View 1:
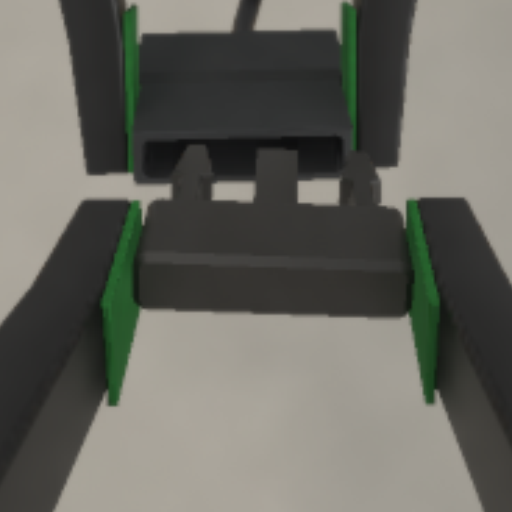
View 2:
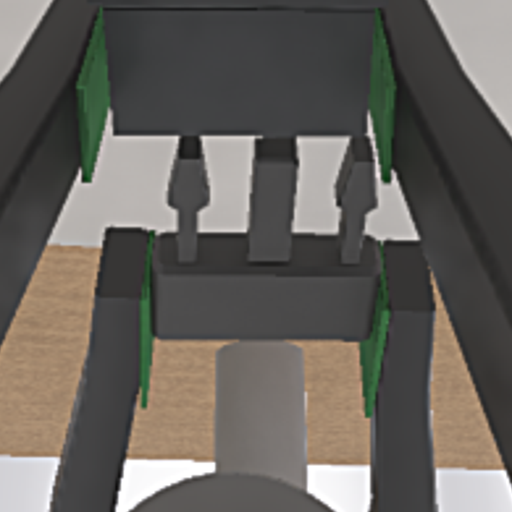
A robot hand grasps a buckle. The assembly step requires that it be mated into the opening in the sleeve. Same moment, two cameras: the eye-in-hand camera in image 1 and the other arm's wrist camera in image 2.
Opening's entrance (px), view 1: [243, 156]
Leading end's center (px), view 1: [276, 163]
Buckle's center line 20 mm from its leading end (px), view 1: [275, 222]
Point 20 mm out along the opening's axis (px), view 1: [245, 213]
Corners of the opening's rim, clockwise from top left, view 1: [140, 140], [344, 135], [343, 172], [142, 178]
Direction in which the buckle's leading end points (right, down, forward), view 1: [0.00, -0.32, 0.95]
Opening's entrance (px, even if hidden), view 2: [240, 115]
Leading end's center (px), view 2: [276, 147]
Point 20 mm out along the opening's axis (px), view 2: [241, 215]
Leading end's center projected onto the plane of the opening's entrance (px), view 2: [276, 120]
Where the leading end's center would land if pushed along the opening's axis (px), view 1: [275, 150]
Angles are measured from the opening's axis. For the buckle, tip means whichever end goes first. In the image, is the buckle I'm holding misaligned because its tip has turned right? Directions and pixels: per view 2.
Yes
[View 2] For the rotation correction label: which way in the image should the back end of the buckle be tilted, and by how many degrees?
Right, 3°
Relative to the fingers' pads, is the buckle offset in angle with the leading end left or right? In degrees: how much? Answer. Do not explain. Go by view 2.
0°
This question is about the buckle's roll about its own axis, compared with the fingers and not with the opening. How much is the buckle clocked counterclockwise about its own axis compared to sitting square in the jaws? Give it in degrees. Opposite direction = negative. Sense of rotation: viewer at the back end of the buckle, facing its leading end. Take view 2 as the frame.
-3
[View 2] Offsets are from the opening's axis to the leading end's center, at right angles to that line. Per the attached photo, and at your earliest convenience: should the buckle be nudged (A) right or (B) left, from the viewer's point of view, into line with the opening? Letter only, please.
B
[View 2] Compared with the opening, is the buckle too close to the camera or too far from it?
Too close
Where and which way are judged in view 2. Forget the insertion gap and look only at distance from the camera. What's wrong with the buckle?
Too close to the camera.
